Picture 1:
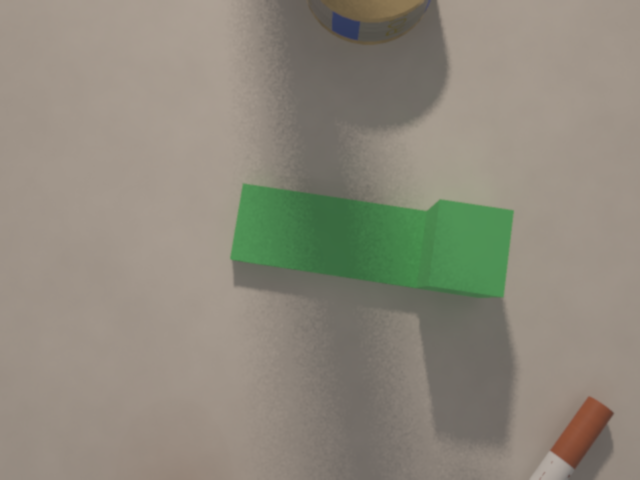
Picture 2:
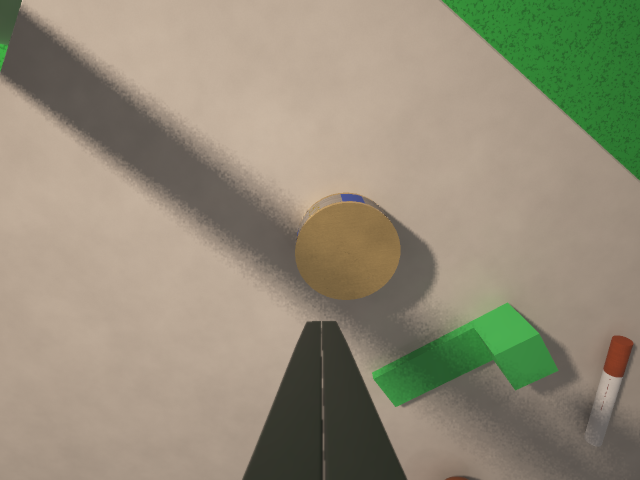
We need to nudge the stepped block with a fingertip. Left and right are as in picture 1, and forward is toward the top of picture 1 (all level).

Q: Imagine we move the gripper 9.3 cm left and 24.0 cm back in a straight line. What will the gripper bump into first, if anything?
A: Nothing
